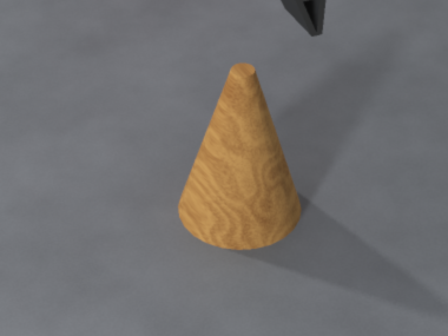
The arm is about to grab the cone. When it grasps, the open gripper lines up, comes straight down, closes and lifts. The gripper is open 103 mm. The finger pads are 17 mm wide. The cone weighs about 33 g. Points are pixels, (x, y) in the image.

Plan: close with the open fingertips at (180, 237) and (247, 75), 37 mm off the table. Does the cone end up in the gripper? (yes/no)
yes
